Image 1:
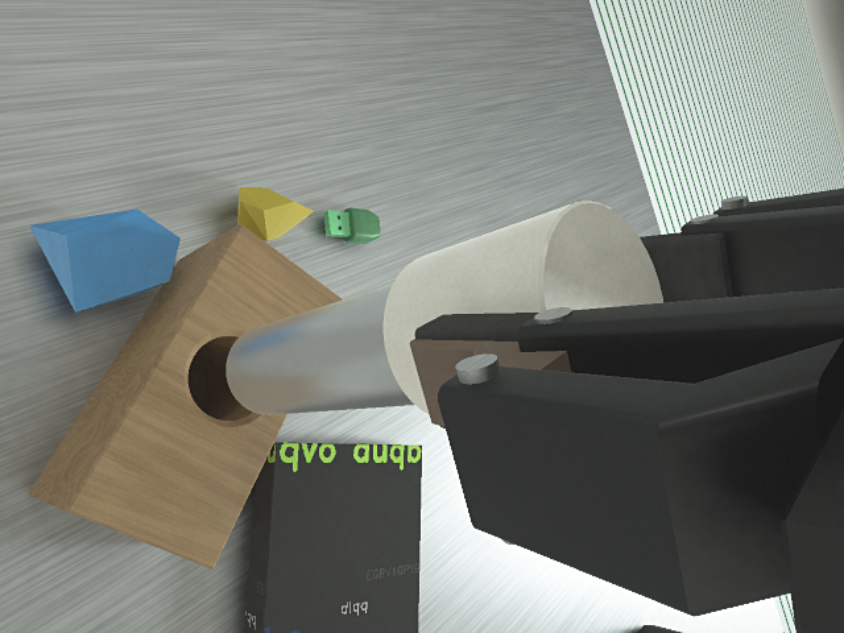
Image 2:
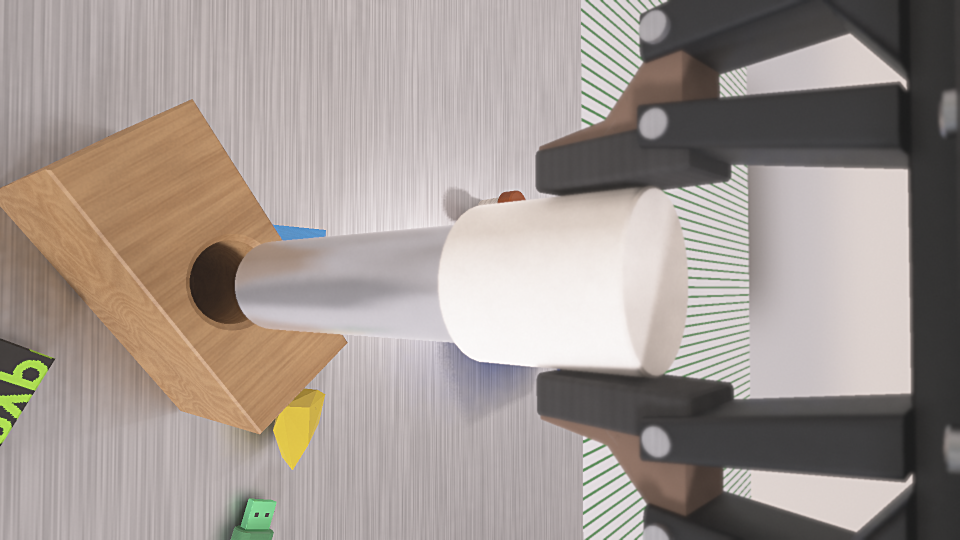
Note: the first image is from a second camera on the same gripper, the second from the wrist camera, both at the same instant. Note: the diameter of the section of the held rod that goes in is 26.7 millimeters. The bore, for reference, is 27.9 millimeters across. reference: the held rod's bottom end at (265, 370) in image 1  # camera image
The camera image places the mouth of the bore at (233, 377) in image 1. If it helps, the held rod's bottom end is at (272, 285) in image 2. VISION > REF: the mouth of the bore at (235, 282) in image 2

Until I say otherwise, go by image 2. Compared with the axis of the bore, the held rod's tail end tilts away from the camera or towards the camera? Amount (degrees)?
1° away

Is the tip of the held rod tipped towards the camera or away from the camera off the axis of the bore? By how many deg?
1° towards

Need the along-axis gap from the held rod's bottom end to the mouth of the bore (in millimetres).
22

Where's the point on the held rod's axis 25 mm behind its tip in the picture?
(323, 284)

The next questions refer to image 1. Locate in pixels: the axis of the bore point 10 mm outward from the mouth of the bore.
(246, 375)

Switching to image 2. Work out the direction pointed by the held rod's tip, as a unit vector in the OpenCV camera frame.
[-0.79, 0.02, 0.61]

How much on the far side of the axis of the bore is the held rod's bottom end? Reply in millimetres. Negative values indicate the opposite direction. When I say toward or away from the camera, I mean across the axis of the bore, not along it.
0

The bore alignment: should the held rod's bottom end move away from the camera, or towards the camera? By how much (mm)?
0 mm

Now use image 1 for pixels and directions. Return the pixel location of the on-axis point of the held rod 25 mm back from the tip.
(307, 362)

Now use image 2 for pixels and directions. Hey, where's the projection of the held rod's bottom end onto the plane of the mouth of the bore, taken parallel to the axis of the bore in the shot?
(236, 285)

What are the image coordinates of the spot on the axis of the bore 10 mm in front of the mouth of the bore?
(251, 281)

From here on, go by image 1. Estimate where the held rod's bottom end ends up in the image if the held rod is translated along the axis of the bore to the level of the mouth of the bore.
(235, 375)
